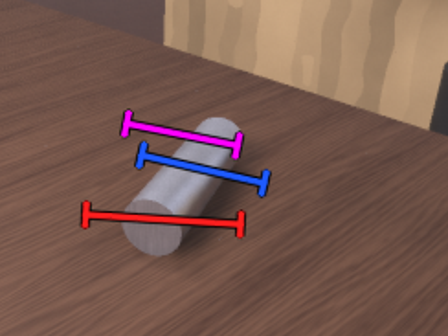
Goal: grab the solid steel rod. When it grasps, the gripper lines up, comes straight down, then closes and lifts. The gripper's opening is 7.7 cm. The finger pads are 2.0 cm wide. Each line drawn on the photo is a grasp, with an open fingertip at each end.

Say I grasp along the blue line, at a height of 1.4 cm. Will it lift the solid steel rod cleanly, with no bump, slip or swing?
Yes.
